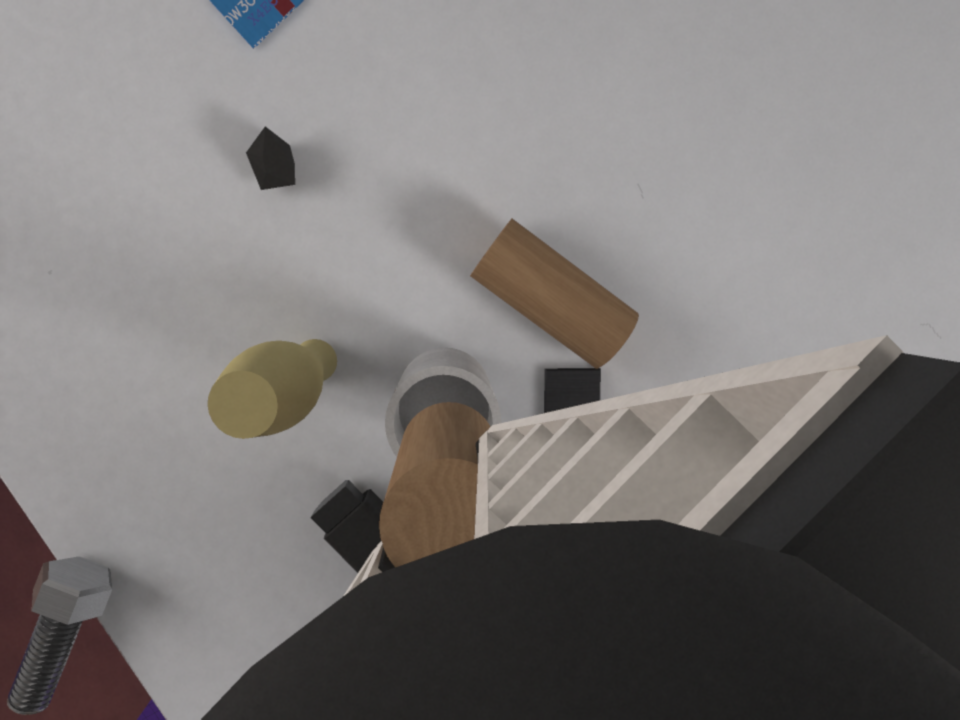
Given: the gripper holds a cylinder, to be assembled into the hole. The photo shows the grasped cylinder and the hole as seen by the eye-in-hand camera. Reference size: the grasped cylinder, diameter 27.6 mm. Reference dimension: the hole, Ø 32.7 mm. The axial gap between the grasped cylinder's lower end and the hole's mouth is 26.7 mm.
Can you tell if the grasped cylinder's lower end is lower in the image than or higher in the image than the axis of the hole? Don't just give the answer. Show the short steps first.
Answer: Tip at [448, 448], hole at [443, 423]
Gap along the axis ≈ 26.7 mm
Pushed straight in, it lands at [448, 428]
Its miss has a component of 5.1 px down in the image
Scale that way ≈ 2.97 px/mm
Offset = 5.1 / 2.97 = 1.7 mm
Answer: lower
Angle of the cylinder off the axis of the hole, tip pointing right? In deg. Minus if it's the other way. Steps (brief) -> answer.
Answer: Tip at [448, 448]
50 mm back along its center line: [448, 505]
If it were straight, that would be at [448, 505]
The difference has a component of 0.0 px left
At about 4.58 px/mm, that's 0.0 / 4.58 = 0.0 mm
Its tail end leans asin(0.0 / 50) = 0° that way
Answer: 0
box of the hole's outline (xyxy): [394, 375, 492, 471]
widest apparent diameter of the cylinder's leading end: 95 px
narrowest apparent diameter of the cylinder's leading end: 91 px
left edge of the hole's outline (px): [393, 424]
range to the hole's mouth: 22.5 cm
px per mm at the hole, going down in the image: 3.0
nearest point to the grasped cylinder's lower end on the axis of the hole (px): [442, 443]
